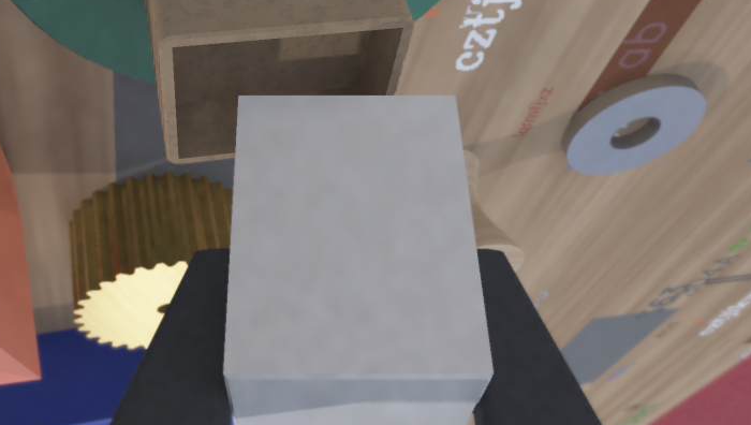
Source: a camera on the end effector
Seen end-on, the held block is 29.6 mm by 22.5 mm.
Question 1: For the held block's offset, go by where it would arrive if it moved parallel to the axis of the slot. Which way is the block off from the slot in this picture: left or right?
right
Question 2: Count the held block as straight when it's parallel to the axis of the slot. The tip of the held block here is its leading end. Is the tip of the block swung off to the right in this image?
Yes.
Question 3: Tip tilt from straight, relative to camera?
2° away from the camera.
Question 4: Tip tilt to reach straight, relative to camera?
2° toward the camera.
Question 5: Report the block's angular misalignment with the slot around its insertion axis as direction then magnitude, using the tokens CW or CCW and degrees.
CCW 5
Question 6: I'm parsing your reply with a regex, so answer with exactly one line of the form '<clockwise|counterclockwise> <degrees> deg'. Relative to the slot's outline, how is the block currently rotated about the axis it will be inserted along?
counterclockwise 5 deg
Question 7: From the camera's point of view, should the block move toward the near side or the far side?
Toward the near side.
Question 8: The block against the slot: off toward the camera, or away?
away
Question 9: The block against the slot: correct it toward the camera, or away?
toward the camera
